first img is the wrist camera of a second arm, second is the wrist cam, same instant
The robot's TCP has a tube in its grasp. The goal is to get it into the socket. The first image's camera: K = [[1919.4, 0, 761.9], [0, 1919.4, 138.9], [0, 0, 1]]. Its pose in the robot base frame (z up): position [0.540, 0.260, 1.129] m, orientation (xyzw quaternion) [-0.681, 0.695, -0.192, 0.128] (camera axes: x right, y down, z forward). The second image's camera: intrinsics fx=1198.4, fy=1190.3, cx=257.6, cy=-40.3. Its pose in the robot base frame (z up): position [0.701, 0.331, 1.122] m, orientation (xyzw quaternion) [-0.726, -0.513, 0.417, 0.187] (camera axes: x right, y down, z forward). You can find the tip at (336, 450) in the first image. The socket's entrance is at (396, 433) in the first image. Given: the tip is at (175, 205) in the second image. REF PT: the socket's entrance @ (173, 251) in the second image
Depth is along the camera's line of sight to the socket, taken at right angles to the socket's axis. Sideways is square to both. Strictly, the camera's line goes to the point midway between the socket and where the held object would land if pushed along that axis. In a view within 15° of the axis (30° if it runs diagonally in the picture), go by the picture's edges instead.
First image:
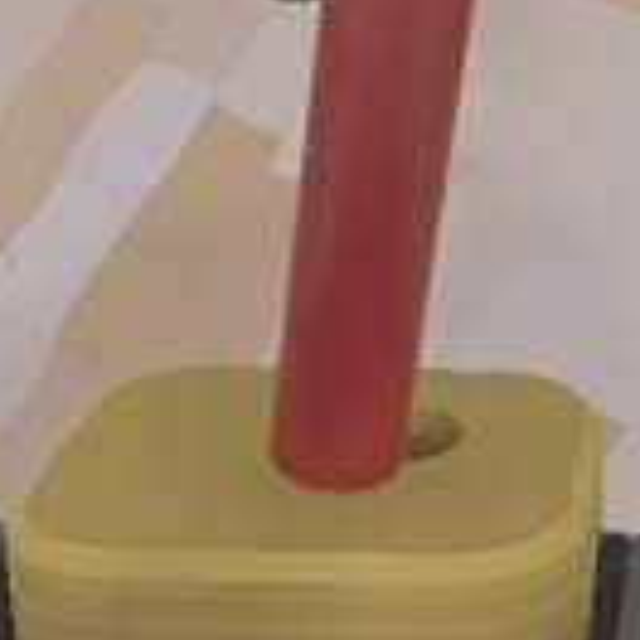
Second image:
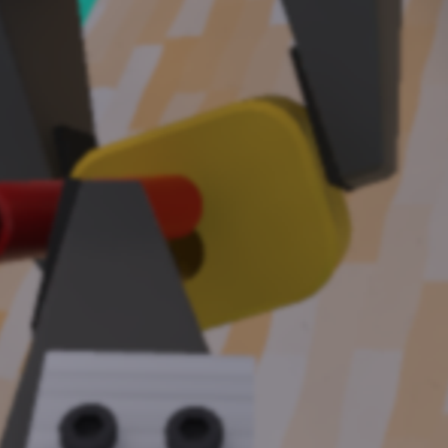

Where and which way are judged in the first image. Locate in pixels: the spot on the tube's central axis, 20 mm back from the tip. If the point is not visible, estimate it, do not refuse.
(371, 198)
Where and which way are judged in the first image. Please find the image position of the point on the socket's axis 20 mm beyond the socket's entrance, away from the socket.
(387, 170)
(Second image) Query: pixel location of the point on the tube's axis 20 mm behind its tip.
(104, 212)
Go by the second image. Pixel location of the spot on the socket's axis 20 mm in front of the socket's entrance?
(133, 278)
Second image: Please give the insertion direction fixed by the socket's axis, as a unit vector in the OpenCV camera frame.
[0.20, 0.06, 0.98]
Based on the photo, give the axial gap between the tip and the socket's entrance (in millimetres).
2
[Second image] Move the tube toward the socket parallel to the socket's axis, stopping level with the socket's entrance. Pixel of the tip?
(178, 204)
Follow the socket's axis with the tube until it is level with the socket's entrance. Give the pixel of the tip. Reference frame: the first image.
(337, 475)
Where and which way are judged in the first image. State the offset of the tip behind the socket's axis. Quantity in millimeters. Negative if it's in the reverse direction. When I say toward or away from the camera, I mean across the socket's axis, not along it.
-6
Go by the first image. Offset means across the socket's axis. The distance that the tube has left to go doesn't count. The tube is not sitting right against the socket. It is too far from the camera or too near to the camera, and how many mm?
Too near to the camera, by 6 mm.
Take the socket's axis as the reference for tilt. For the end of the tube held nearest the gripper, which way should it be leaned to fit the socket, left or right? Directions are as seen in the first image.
left
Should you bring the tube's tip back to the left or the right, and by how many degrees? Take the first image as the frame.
The right, 8°
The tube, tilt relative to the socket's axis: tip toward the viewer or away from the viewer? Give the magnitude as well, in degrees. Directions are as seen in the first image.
11° away
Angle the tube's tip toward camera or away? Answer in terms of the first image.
toward
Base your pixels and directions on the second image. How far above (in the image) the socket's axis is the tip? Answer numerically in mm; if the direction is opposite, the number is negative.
6
